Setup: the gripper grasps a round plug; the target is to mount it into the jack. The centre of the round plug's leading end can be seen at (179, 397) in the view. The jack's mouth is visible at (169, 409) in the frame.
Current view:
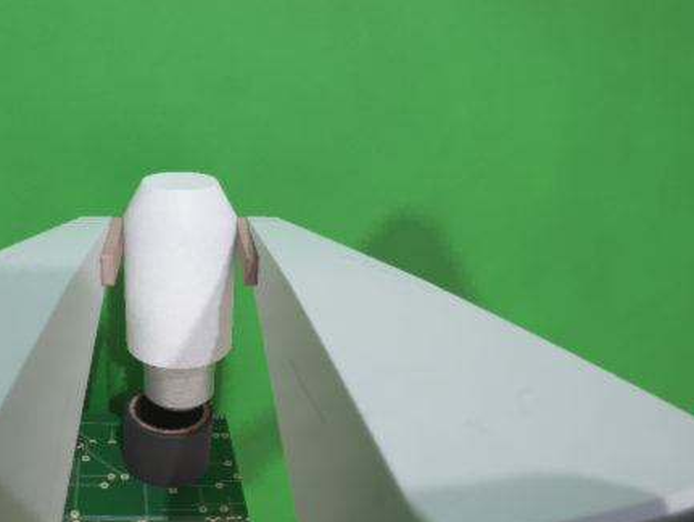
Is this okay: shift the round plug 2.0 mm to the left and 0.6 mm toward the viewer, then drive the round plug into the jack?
Not yet. Swing the round plug's tail end 4° to the right, pivoting on its tip. Then make that move, and slide it straight in.
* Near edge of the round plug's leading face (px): (178, 410)
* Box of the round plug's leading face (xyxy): [155, 384, 203, 410]
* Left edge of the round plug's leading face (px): (155, 396)
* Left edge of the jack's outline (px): (134, 406)
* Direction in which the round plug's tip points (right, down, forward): [-0.01, 0.94, 0.34]
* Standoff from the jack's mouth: 3.1 mm
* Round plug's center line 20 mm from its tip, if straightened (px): (185, 317)
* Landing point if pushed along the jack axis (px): (178, 408)
